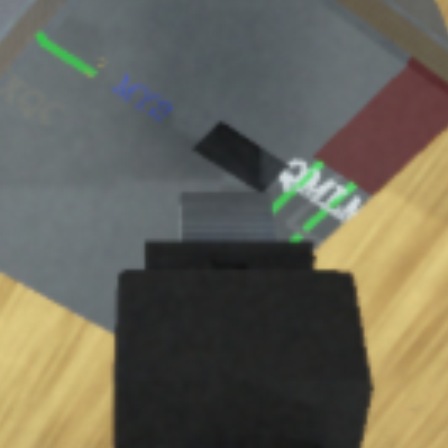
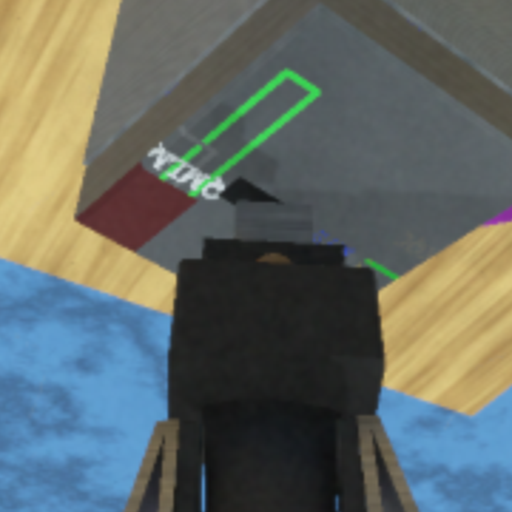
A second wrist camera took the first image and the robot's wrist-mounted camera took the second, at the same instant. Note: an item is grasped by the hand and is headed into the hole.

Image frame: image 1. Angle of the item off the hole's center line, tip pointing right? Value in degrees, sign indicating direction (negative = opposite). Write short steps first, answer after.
Tip at (224, 206)
30 mm back along its center line: (235, 407)
If it were straight, that would be at (240, 387)
The difference has a component of 7.0 px left
At about 9.39 px/mm, that's 7.0 / 9.39 = 0.7 mm
Its back end leans asin(0.7 / 30) = 1° that way, so its tip points right
Answer: 1

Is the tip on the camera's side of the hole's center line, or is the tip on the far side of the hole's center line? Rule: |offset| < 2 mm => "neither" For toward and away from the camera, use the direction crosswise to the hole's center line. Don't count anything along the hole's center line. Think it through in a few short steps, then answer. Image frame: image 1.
Image 1: tip at (224, 206), hole at (241, 158)
Image 2: tip at (272, 215), hole at (257, 202)
Let g be the gap along the axis, d the offset away from image 1's camera, and s the offset to the right in image 1
s ≈ -2.9 mm
In image 1 it looks 5.9 mm out along the axis: 0.6 g + 0.8 d + 0.01 s = 5.9
In image 2 it looks 1.7 mm out along the axis: 0.75 g - 0.66 d + 0.07 s = 1.7
Solving: g = 5.5 mm, d = 3.3 mm
Answer: far side

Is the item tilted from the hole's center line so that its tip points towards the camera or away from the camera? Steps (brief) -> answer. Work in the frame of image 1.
If it were straight, the item would be seen about 39° from end-on
It's seen about 45° from end-on
Its back end leans 45 - 39 = 6° away from the camera, so its tip points towards the camera
Answer: towards

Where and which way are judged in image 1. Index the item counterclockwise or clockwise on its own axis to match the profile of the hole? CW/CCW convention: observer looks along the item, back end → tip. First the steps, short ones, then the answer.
Across its tip, its midline runs from (181, 206) to (267, 207)
Matched to the hole, that would run from (191, 187) to (256, 225)
So it's rolled about 37° counterclockwise
Answer: clockwise

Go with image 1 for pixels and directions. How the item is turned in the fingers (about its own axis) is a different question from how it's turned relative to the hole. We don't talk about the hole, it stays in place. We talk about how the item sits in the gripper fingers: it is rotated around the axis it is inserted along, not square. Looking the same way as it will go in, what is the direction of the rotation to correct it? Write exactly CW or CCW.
CCW
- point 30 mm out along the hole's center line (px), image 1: (260, 324)
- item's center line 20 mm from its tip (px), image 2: (272, 317)
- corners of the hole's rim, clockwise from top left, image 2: (216, 194), (239, 176), (297, 210), (273, 228)
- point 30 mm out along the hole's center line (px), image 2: (249, 370)
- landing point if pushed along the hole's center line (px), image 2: (273, 188)
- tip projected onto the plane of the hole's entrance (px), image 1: (221, 180)

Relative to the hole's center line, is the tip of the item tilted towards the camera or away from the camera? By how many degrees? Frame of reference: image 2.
6° away
